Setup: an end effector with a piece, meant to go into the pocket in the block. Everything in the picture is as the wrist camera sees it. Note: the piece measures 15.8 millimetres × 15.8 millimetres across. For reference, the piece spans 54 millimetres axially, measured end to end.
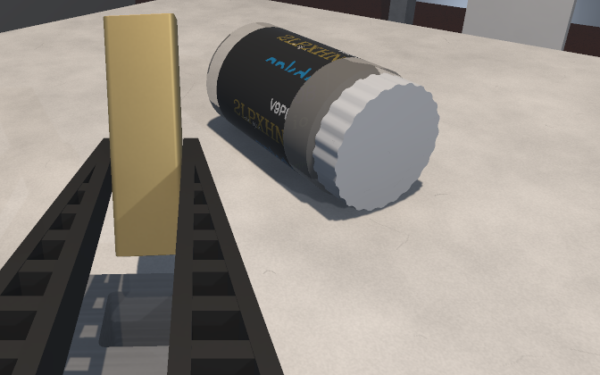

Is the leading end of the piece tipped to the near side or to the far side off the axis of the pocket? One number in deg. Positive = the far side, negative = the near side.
-20

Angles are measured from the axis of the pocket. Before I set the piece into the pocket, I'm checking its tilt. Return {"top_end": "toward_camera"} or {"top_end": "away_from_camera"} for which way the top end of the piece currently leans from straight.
{"top_end": "away_from_camera"}

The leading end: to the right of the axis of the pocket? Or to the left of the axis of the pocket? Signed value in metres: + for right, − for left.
0.0043

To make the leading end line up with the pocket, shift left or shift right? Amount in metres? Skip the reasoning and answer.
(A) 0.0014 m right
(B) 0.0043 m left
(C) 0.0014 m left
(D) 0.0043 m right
B

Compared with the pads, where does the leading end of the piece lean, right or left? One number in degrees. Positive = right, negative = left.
2

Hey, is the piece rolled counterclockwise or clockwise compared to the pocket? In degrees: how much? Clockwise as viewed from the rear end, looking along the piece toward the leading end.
0°

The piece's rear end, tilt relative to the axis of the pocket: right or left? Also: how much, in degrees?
1° right

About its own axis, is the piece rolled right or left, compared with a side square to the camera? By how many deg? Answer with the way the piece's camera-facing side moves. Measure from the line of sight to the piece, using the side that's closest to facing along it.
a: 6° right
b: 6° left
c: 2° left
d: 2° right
b

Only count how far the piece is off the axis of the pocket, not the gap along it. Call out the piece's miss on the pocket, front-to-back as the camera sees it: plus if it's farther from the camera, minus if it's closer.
+11.0 mm

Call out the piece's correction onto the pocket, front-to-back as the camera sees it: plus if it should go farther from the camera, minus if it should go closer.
-11.0 mm

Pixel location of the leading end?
(152, 244)

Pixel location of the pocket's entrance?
(139, 317)

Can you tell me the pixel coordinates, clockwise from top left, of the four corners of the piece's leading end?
(125, 235), (186, 232), (184, 254), (114, 257)

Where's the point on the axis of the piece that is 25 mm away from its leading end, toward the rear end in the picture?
(148, 141)

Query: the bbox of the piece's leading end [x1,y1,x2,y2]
[114, 232, 186, 257]

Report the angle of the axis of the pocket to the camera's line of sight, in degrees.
45

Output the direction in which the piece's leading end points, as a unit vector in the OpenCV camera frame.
[0.04, 1.00, 0.06]

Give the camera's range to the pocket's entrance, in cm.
12.9 cm

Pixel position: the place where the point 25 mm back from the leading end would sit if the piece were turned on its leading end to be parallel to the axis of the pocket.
(147, 152)

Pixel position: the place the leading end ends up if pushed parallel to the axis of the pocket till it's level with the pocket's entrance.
(155, 281)
